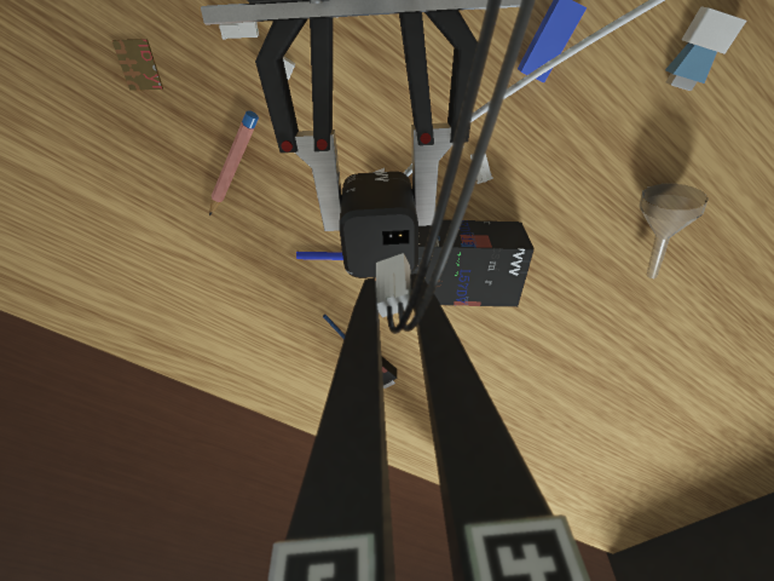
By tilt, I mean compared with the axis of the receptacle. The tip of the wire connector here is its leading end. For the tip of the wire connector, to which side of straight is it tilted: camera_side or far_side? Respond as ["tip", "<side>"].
["tip", "camera_side"]

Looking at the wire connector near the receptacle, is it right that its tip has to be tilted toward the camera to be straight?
No

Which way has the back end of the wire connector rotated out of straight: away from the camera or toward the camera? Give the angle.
Away from the camera, 5°

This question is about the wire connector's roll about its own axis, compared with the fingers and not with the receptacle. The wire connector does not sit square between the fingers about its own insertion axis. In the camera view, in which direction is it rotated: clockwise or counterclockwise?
Counterclockwise

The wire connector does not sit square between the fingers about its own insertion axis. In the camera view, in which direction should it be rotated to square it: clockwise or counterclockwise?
Clockwise

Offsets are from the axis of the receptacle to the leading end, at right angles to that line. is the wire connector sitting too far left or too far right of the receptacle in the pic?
too far left

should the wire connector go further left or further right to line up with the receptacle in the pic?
further right

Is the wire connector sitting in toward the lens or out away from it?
in

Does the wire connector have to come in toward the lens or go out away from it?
out

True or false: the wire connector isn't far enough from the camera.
True

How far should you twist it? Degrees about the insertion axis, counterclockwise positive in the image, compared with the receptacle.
-21

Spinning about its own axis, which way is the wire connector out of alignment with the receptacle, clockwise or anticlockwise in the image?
It's out anticlockwise.

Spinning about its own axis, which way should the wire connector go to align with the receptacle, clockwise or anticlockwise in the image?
It should go clockwise.
